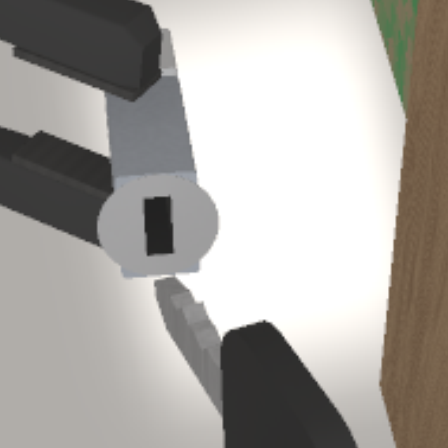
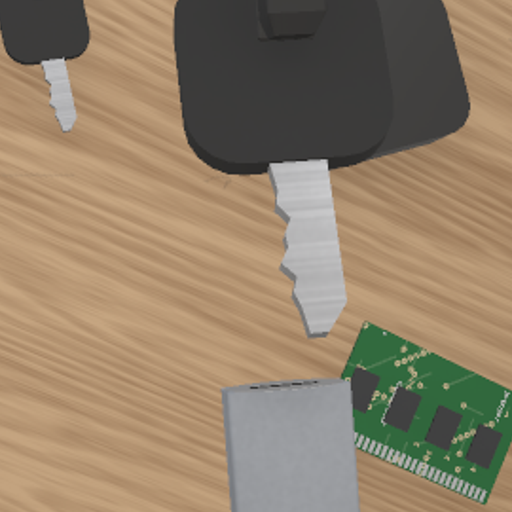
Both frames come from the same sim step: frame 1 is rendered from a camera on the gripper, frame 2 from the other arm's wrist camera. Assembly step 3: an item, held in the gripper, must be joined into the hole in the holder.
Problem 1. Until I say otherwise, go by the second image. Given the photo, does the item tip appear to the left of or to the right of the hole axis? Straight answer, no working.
Right

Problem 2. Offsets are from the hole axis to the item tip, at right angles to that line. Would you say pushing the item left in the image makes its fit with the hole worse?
No

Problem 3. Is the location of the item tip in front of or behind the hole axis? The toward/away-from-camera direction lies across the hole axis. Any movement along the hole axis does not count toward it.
Behind

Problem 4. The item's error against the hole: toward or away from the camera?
Away

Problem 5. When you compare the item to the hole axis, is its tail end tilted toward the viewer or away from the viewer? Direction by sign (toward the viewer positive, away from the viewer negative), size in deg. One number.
-16

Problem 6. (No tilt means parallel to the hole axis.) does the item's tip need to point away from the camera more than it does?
yes

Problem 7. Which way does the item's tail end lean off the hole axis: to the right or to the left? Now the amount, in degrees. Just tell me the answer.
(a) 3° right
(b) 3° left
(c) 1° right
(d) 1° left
b

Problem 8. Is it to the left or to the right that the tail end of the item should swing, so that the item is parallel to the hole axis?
Right
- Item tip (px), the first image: (164, 285)
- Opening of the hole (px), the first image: (158, 226)
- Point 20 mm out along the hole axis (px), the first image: (175, 350)
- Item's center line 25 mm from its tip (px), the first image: (265, 439)
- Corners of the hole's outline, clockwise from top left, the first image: (142, 197), (171, 195), (173, 253), (146, 255)
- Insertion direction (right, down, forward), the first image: [-0.13, -0.60, 0.79]
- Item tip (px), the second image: (318, 335)
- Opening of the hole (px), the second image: (284, 385)
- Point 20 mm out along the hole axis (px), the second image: (269, 191)
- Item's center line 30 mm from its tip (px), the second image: (282, 71)
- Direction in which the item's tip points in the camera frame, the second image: [0.12, 0.97, -0.20]
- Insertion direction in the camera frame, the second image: [0.08, 0.99, 0.07]
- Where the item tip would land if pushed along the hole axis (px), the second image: (322, 381)
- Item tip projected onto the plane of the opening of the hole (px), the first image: (160, 257)
